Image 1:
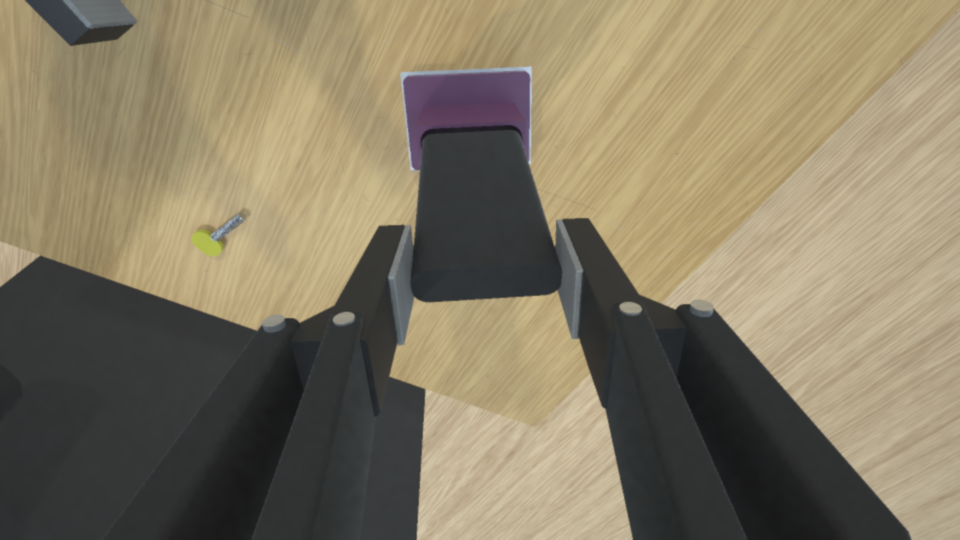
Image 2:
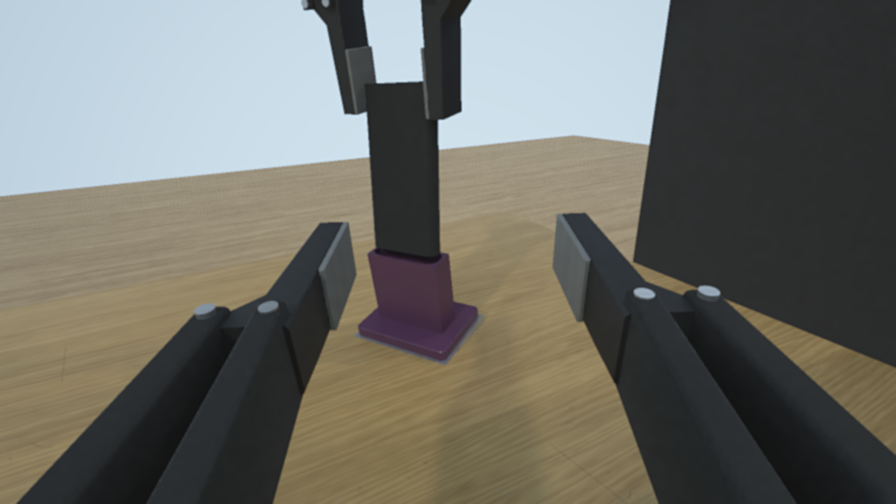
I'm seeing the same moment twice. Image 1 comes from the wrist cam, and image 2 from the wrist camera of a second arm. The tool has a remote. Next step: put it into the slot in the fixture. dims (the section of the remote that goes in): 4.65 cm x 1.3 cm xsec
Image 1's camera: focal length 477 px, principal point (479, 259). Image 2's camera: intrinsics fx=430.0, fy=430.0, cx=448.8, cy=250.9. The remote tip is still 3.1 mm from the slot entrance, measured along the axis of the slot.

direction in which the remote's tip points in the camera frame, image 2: [0.01, 0.95, 0.32]
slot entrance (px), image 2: (407, 253)
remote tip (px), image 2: (407, 249)

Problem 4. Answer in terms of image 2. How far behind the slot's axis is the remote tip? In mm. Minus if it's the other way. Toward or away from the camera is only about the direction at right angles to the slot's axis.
0

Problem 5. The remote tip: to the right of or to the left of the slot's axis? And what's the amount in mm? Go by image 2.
0 mm
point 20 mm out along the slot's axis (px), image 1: (472, 153)
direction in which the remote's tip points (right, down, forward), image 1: [-0.06, -0.61, 0.79]
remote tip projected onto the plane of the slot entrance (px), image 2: (407, 253)

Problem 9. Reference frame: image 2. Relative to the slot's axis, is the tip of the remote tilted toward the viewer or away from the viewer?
toward
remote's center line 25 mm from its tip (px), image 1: (474, 169)
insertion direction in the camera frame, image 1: [-0.04, -0.46, 0.89]
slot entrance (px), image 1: (471, 142)
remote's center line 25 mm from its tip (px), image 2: (405, 211)
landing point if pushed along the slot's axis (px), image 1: (471, 143)
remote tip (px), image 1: (471, 145)
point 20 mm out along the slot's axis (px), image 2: (403, 225)

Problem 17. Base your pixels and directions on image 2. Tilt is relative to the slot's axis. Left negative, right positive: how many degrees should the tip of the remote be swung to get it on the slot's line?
6°

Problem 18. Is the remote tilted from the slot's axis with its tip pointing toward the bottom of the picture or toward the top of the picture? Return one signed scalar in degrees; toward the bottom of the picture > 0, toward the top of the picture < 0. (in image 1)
-11

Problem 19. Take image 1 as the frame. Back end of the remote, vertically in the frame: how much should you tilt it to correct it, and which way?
11°, up
